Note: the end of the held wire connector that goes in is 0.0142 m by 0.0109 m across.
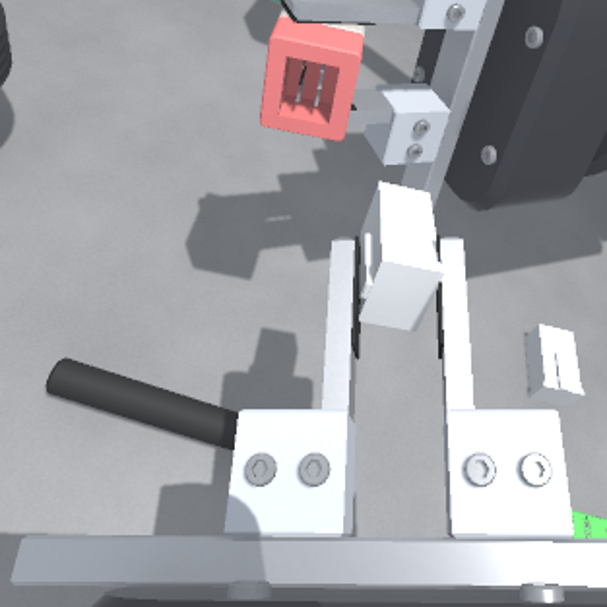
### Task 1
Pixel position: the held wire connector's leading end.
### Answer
x=394, y=212

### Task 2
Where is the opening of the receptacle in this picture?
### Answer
x=308, y=92

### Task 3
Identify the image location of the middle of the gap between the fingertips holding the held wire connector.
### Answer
x=397, y=246

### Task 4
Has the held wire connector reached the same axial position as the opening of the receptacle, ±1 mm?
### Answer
no

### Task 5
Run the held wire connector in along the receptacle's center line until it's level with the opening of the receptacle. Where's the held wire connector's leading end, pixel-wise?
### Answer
x=395, y=164

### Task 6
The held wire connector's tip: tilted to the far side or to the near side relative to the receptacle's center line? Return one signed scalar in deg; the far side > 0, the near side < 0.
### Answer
1

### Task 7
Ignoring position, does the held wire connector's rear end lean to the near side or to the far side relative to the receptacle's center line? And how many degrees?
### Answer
near side, 1°

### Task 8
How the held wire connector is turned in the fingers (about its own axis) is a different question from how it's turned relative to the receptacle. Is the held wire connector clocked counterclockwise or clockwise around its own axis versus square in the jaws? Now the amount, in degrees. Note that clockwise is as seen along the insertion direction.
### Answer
clockwise, 19°

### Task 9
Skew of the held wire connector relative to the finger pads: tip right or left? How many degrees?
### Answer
left, 3°

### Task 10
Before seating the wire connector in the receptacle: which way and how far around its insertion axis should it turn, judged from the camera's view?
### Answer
counterclockwise 5°

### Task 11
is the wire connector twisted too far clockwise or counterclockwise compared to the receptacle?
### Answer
clockwise

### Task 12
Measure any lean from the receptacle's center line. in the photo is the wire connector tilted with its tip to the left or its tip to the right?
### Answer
left

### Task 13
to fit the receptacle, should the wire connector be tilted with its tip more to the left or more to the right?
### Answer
right

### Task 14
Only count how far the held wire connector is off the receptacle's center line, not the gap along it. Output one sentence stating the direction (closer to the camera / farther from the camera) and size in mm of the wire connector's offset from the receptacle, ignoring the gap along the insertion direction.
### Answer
The wire connector is 16.2 mm farther from the camera.

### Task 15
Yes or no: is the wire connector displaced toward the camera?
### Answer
No

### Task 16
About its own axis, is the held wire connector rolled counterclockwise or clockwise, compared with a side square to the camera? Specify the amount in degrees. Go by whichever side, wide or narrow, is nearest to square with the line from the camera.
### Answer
clockwise, 20°
